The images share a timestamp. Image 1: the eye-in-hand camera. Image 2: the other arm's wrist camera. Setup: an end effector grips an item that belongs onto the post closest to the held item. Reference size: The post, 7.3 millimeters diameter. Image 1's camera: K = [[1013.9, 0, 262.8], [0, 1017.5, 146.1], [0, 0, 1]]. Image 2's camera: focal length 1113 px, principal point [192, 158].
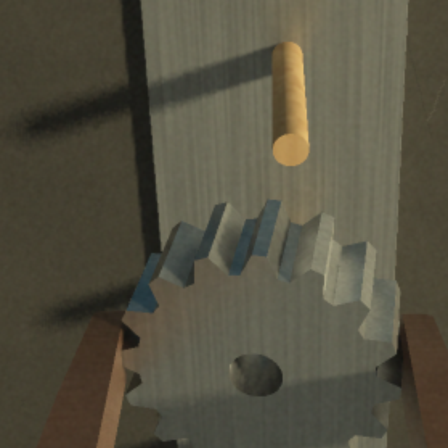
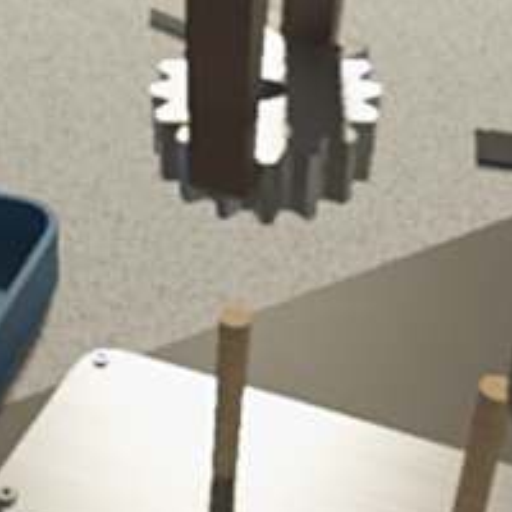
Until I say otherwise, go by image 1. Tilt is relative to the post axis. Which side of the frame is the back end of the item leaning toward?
Left
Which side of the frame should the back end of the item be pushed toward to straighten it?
Right
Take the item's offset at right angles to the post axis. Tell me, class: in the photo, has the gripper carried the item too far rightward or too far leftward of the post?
It has carried it too far leftward.
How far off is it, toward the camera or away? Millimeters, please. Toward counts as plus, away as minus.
-4.7 mm
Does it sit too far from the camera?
Yes.
